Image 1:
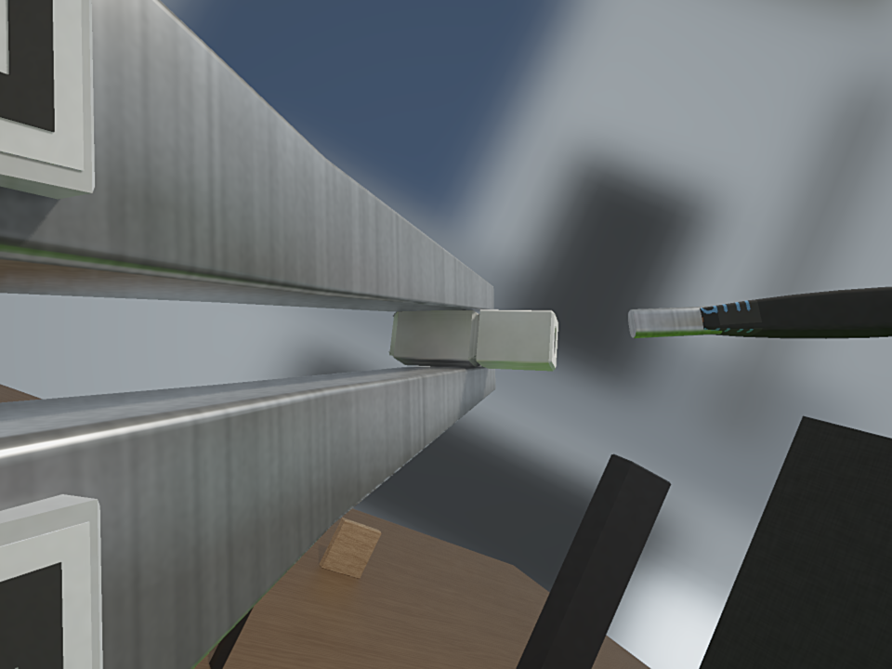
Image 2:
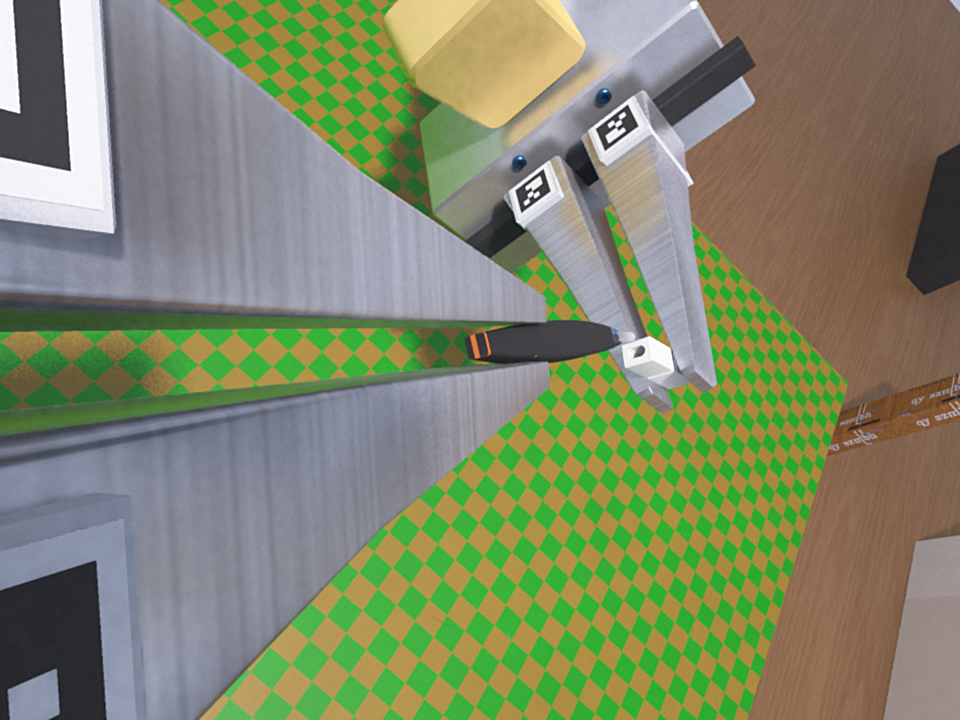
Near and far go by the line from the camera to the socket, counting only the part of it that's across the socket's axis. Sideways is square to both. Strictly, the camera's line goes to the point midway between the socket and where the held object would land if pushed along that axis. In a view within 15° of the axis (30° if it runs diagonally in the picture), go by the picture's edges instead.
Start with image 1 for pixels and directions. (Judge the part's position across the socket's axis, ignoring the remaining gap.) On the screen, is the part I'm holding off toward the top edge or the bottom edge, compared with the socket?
top

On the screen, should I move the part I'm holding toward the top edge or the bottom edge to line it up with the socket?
bottom

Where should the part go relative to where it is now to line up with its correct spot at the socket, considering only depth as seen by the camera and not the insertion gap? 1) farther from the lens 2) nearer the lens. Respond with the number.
2

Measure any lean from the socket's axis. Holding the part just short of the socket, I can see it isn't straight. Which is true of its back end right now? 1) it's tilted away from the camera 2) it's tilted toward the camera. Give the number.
1

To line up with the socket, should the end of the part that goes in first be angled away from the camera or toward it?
away

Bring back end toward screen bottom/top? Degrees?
Toward screen bottom, 3.9°

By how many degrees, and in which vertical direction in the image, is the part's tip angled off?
3.9° down

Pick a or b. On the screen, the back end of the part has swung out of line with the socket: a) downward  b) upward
b
